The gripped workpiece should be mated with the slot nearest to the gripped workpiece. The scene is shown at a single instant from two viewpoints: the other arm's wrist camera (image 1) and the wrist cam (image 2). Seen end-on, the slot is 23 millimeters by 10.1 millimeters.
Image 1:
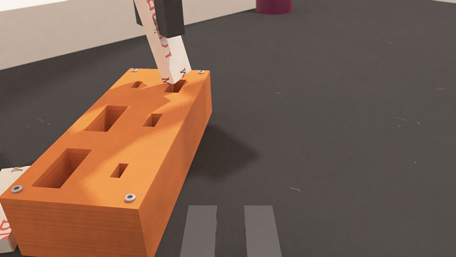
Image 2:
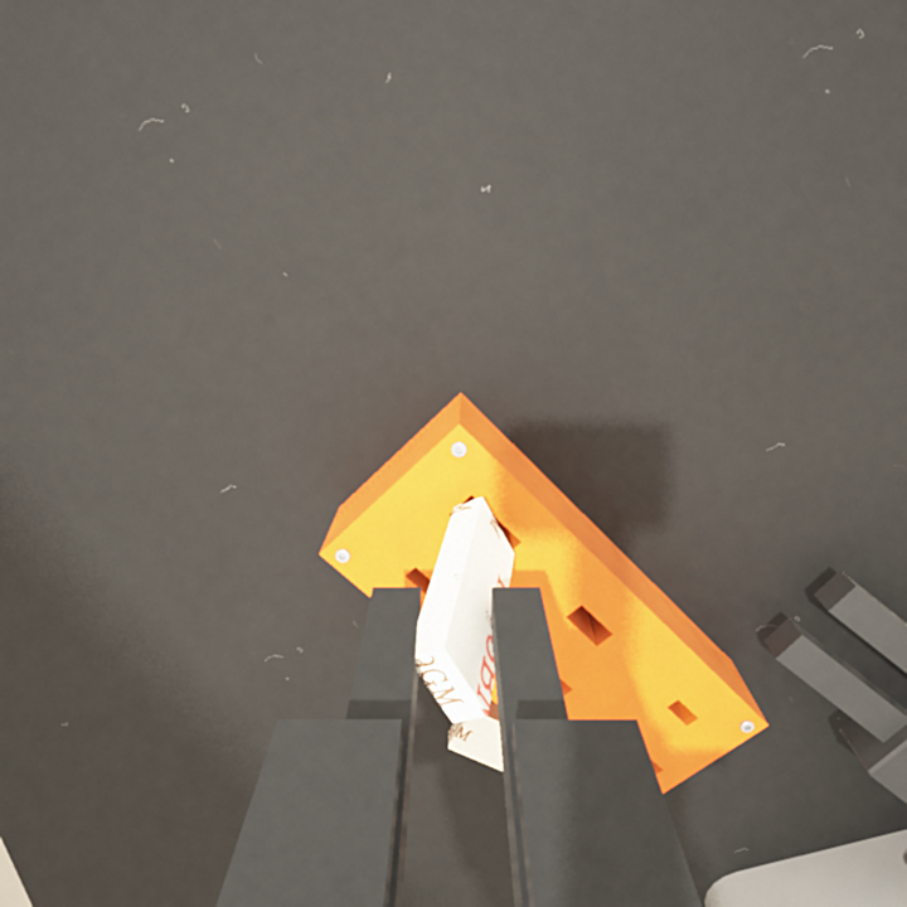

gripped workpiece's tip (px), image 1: (178, 77)
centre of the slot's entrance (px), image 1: (175, 85)
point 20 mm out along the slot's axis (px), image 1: (172, 58)
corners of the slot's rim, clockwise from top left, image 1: (173, 79), (186, 79), (178, 92), (163, 92)
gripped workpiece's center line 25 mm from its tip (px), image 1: (166, 43)
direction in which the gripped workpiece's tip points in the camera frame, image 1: [0.24, 0.86, 0.45]
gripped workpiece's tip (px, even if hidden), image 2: (485, 529)
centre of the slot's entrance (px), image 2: (485, 528)
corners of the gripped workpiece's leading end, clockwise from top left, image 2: (457, 506), (481, 498), (511, 551), (488, 558)
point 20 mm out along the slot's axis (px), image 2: (486, 560)
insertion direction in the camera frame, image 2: [0.02, -0.35, 0.93]
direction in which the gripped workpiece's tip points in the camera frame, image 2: [0.18, -0.49, 0.85]
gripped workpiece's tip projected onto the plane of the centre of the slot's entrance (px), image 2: (484, 521)
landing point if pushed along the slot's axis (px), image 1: (178, 84)

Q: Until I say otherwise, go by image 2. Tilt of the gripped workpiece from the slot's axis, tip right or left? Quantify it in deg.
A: 9° right

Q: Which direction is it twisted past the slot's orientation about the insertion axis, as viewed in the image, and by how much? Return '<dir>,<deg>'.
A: clockwise,18

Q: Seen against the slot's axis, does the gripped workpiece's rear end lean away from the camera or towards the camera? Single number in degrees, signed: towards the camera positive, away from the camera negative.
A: -9

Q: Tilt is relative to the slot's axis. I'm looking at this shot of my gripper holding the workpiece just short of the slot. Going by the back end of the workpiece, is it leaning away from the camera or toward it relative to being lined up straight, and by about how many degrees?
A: Away from the camera, 9°

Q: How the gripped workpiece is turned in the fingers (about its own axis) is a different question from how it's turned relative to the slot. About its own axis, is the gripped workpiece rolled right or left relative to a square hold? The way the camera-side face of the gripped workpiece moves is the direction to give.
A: left

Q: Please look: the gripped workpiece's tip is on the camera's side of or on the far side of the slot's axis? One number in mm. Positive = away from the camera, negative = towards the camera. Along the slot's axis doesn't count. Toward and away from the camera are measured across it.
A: -2.6

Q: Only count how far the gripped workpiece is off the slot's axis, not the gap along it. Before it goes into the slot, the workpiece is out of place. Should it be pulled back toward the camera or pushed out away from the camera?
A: Pushed out

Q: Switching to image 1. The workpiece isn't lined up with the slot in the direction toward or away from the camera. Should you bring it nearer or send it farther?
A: Nearer

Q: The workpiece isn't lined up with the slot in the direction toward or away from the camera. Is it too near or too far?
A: Too far
